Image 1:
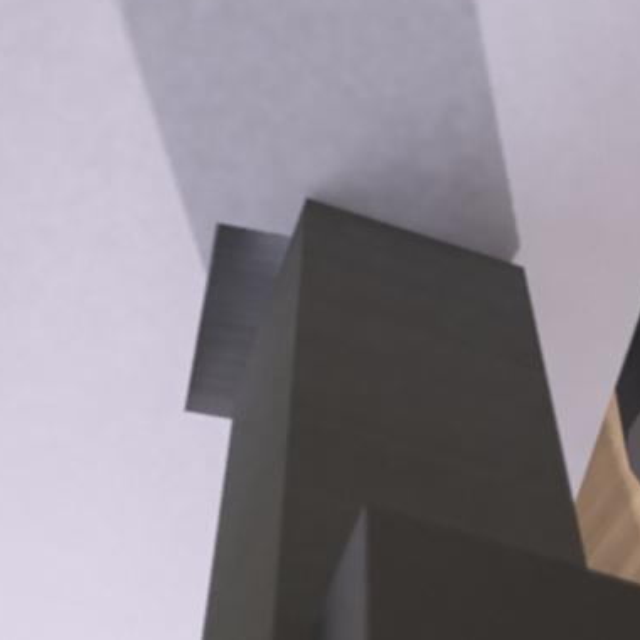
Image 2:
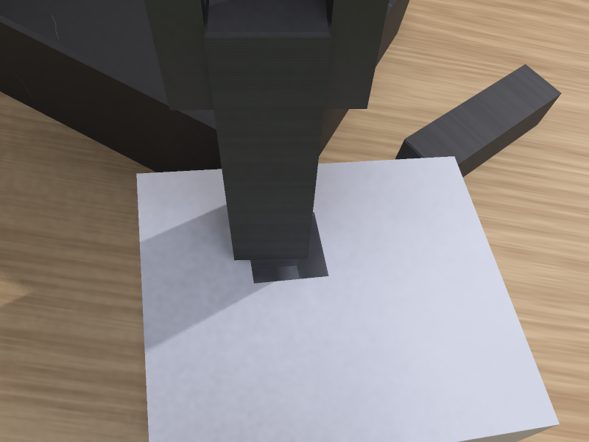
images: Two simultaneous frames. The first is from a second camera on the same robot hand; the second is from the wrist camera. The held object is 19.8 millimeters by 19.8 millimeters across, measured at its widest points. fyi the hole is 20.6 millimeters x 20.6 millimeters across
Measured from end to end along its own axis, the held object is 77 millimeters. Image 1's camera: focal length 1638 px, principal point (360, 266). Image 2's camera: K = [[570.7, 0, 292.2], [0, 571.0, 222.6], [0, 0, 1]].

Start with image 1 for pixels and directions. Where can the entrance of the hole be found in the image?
(313, 340)

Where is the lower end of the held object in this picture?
(377, 326)

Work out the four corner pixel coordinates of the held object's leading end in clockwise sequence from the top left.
(310, 202), (515, 267), (439, 442), (244, 383)

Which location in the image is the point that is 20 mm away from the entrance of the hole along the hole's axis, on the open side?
(300, 483)

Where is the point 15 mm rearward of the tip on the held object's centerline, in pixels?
(379, 413)

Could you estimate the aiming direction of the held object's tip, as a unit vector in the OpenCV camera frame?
[0.00, -0.43, 0.90]

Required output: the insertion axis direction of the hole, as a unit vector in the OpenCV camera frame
[0.03, -0.53, 0.85]

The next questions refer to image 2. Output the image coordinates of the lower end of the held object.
(270, 228)

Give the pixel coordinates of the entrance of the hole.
(285, 246)

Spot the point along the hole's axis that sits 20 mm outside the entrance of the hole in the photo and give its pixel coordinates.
(296, 207)

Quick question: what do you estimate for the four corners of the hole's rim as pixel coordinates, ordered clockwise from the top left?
(243, 217), (314, 212), (328, 276), (253, 283)

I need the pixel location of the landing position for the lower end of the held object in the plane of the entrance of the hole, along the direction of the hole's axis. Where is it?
(270, 231)

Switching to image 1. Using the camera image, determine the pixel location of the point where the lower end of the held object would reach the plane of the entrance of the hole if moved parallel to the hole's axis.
(377, 318)

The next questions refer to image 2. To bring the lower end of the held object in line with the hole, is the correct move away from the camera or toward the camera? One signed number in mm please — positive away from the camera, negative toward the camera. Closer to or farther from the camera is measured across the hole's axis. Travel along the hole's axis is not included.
-3.5

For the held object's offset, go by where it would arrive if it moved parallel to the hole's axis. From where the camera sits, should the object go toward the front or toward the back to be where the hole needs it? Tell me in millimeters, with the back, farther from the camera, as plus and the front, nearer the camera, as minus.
-3.5 mm

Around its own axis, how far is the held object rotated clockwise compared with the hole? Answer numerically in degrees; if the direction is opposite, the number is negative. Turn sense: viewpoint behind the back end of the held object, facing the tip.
8.1

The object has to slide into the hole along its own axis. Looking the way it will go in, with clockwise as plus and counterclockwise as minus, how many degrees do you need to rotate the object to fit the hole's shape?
-8.1°

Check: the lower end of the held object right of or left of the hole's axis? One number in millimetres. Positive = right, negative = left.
-5.2

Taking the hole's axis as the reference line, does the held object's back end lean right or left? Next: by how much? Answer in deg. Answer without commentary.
6.4° left

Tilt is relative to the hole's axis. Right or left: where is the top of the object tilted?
left

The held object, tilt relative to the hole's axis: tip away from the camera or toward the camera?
Away

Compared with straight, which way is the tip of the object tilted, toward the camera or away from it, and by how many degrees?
Away from the camera, 2.3°

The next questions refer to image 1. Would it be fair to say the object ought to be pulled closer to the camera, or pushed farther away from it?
pushed
